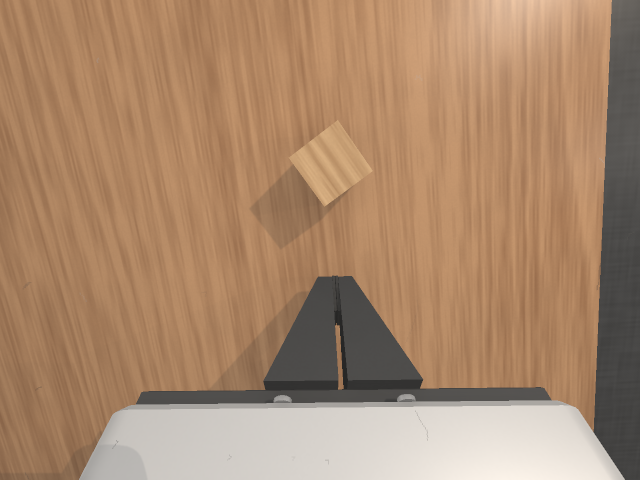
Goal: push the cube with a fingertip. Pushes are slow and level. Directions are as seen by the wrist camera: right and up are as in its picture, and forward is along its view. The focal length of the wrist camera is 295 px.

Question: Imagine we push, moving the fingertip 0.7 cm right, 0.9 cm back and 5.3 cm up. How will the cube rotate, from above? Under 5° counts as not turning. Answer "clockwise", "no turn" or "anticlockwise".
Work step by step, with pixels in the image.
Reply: The push goes from [334, 282] to [353, 156].
In the image, it goes mostly up.
The center of mass is at [329, 166].
The push's line passes right of the center of mass.
Pushing up, right of the center of mass, turns it counterclockwise.
Answer: anticlockwise
